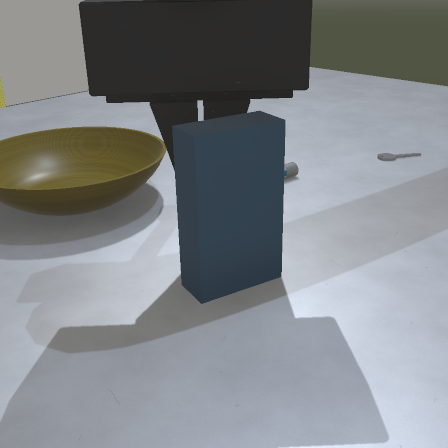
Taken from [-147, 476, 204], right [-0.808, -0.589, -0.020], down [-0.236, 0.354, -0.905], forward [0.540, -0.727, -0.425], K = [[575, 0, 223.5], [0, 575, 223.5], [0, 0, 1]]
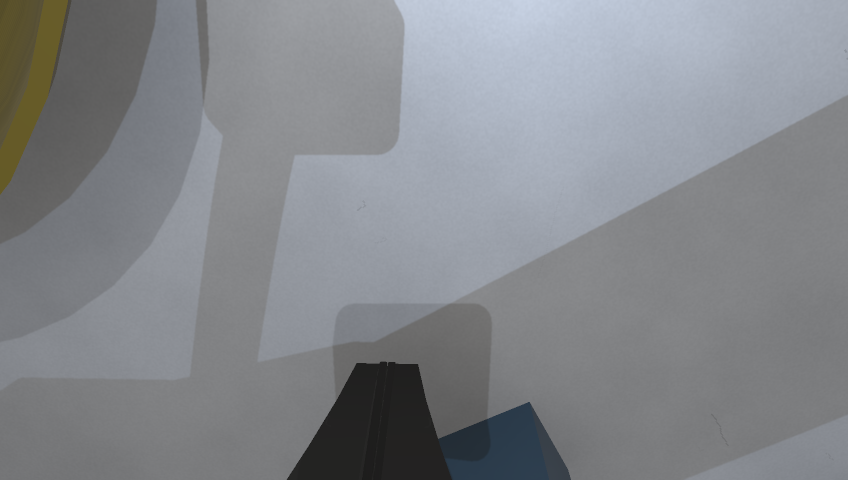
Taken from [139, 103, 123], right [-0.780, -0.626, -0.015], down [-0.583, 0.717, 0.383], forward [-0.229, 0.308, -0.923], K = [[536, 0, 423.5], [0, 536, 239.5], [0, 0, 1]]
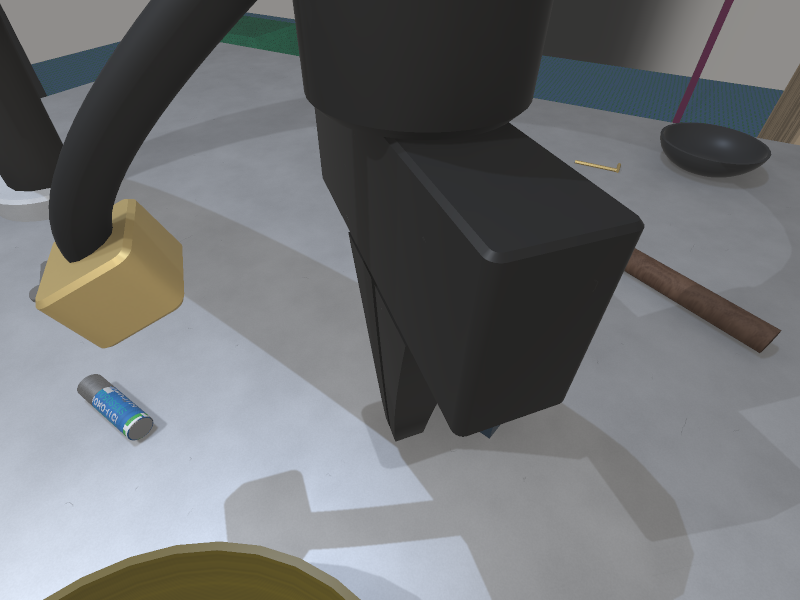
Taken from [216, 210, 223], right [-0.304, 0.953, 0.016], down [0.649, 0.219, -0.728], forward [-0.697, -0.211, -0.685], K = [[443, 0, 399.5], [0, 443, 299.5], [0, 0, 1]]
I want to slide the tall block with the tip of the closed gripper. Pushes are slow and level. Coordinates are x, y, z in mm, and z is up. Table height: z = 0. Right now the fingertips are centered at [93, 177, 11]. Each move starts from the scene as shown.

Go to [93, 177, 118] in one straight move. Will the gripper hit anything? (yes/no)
no

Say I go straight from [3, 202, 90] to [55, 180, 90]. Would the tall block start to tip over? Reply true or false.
true
